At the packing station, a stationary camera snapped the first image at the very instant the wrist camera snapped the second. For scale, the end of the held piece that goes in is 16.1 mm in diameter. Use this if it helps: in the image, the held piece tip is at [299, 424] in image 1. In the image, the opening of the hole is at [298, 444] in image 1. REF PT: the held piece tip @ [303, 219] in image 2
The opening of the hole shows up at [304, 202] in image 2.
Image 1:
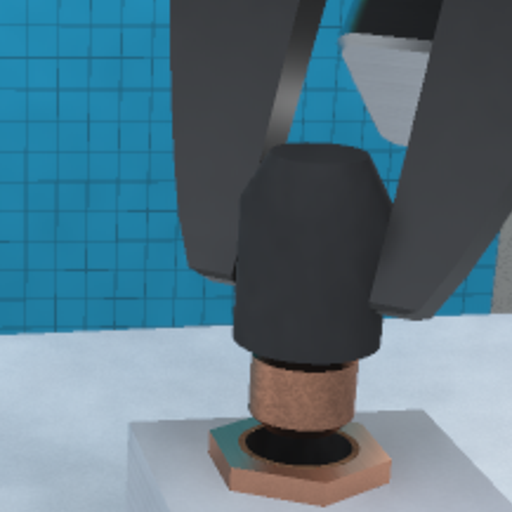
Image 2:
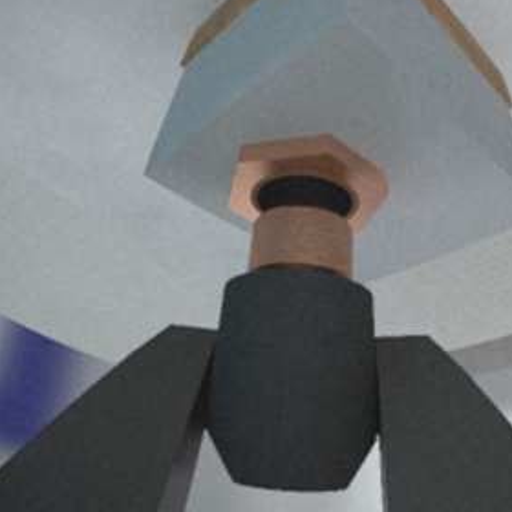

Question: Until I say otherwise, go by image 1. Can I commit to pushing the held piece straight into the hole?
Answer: Yes. It's lined up and straight, so push it straight in.
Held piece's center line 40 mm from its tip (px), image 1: [318, 168]
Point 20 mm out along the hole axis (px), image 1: [307, 321]
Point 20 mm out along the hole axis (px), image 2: [297, 315]
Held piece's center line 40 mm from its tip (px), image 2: [290, 471]
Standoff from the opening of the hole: 3.3 mm
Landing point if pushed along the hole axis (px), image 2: [304, 203]
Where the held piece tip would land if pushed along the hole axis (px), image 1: [298, 444]
